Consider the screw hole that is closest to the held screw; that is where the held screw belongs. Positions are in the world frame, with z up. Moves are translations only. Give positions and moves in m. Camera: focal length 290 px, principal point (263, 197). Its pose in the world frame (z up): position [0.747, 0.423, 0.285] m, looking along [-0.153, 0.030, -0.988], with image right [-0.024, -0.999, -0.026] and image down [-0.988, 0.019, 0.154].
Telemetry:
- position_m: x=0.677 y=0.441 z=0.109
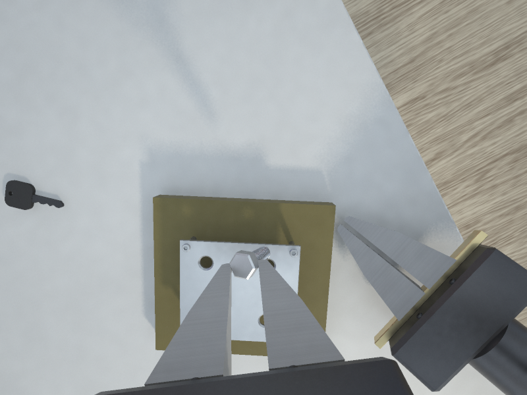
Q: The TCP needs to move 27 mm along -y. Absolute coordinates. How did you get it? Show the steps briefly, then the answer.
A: Now at x=0.677 y=0.441 z=0.109
Move by x=0.000 y=-0.027 z=0.000
x: 0.677 + 0.000 = 0.677
y: 0.441 - 0.027 = 0.414
z: 0.109 + 0.000 = 0.109
Answer: x=0.677 y=0.414 z=0.109
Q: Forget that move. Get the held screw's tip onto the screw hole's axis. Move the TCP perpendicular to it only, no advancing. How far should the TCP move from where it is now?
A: x=-0.016 y=-0.002 z=0.000
